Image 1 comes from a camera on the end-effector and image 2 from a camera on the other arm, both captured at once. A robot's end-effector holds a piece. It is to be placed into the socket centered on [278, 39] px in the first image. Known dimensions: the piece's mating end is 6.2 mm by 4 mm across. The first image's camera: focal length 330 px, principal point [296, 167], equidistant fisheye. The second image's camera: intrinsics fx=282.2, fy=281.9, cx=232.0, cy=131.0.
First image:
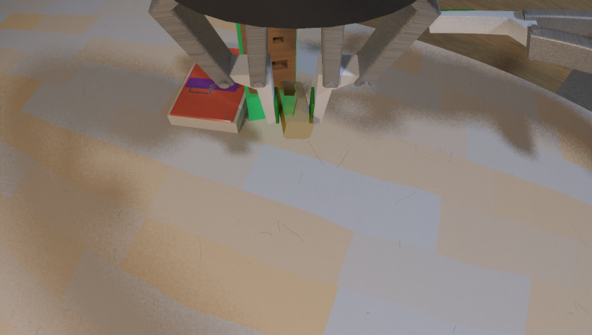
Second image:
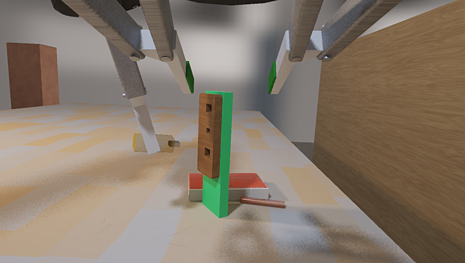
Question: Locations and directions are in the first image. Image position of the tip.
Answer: [287, 83]

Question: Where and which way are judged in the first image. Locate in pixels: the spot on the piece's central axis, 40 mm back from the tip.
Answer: [298, 129]

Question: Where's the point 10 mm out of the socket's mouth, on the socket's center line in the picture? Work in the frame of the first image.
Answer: [281, 48]

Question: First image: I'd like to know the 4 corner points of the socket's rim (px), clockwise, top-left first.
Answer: [272, 37], [283, 36], [283, 42], [273, 43]

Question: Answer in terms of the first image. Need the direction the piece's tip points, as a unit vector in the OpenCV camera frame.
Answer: [-0.16, -0.79, 0.58]

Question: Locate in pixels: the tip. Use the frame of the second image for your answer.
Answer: [179, 144]

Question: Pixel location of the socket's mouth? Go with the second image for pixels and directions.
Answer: [208, 130]

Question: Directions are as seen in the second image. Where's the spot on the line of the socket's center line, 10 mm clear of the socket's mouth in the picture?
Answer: [198, 131]

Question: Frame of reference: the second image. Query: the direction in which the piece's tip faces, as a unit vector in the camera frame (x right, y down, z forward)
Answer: [0.87, 0.06, 0.49]

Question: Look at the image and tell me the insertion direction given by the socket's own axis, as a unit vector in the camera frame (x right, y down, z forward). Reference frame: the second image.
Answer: [0.85, -0.04, 0.52]

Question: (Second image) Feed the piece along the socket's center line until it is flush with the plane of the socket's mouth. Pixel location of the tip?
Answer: [207, 142]

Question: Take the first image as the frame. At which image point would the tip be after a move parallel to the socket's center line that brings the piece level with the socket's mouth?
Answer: [278, 53]

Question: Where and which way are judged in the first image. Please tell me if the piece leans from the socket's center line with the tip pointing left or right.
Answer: Right

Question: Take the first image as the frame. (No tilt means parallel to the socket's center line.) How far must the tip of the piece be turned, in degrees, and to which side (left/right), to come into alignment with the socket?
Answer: 2 degrees, left

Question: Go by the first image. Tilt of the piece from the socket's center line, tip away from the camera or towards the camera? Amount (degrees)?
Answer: Away, 6°

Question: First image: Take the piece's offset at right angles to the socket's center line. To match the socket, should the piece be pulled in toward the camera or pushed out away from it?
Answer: Pulled in

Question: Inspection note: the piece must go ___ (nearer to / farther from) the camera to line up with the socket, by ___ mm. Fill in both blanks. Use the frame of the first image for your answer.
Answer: Nearer to, 11.3 mm

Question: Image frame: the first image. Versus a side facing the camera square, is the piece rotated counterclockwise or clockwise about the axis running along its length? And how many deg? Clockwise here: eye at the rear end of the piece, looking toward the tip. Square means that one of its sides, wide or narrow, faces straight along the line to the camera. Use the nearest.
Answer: Unclear from this view: somewhere between 40° clockwise and 8° clockwise. I'd look again from closer, or from another side.

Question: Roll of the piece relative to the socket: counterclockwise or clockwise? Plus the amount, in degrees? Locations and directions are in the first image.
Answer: Can't tell exactly from this view: somewhere between 22° clockwise and 10° counterclockwise. I'd look again from closer, or from another side.

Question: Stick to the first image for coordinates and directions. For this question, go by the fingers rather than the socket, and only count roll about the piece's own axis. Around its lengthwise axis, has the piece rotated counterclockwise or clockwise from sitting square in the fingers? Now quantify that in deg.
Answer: Can't tell exactly from this view: probably between 34° clockwise and 2° clockwise. A closer look or another angle would help.
